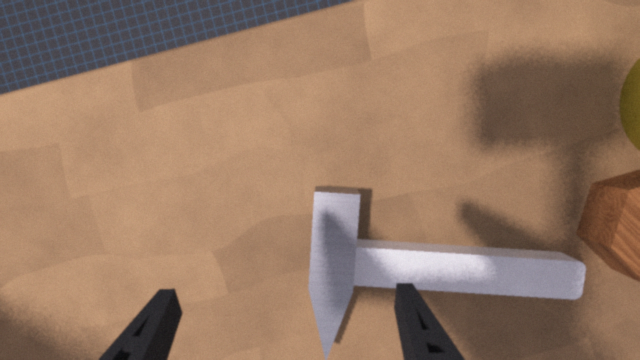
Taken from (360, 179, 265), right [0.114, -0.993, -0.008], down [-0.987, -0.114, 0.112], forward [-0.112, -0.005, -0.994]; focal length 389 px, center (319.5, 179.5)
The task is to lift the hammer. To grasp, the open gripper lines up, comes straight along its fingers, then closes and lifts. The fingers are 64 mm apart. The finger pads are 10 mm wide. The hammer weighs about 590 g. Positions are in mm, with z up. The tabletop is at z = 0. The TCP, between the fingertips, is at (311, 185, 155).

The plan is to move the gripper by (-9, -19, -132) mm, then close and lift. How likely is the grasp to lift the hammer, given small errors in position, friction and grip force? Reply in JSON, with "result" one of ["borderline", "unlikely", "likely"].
{"result": "likely"}
